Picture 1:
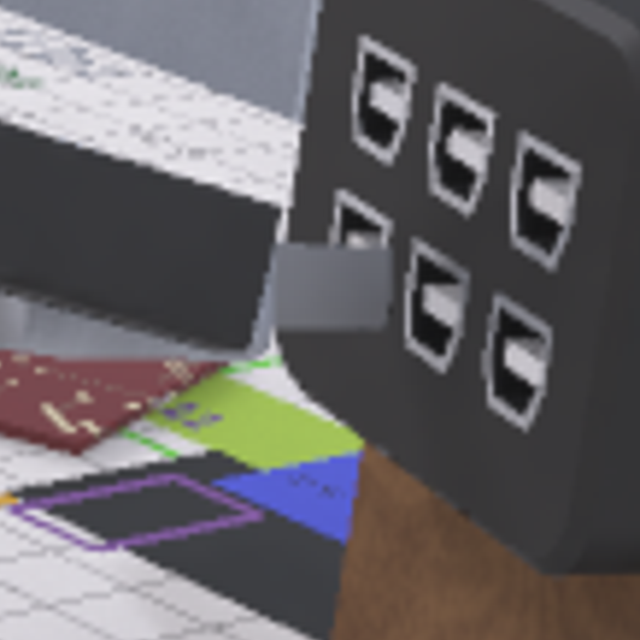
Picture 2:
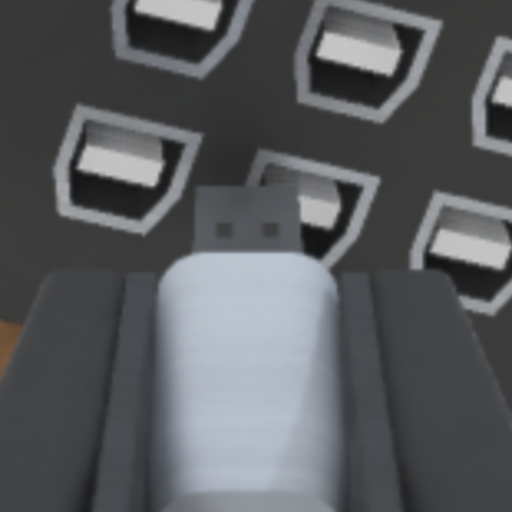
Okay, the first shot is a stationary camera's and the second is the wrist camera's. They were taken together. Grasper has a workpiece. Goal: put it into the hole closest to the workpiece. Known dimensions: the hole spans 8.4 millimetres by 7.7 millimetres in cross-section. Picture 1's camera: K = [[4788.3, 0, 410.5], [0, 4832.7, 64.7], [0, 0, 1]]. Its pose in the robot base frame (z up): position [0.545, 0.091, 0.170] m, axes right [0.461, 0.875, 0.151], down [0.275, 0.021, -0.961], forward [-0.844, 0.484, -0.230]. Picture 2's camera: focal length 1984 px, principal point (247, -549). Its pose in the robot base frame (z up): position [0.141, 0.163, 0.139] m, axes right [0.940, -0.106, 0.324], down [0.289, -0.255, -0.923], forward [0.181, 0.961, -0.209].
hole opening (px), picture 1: (434, 307)
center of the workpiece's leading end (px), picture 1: (376, 289)
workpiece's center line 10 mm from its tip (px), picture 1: (272, 286)
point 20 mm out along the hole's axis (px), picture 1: (233, 308)
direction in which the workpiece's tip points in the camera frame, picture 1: [0.92, 0.04, 0.39]
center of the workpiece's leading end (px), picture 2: (247, 226)
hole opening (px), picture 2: (300, 214)
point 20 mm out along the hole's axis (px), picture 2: (337, 391)
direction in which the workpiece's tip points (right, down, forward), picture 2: [0.00, -0.23, 0.97]
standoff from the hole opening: 0.34 cm
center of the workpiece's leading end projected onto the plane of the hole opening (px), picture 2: (243, 199)
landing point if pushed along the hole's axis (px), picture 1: (409, 289)
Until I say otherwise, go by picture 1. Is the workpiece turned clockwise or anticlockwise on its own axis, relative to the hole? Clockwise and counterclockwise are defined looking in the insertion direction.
anticlockwise
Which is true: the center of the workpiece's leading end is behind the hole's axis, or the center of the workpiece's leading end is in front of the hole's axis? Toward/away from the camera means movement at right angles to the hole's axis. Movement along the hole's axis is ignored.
behind
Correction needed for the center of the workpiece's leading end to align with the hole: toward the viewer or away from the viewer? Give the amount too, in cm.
toward, 0.46 cm
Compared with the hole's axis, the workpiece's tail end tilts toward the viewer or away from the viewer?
away
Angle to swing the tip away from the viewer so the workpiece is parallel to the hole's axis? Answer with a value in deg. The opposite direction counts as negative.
6
